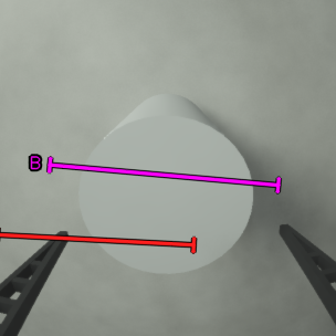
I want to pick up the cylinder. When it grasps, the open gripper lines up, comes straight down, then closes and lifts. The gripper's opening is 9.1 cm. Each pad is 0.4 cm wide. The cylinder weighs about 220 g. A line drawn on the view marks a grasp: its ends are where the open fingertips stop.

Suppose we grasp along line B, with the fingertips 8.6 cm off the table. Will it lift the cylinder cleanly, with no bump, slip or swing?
Yes.
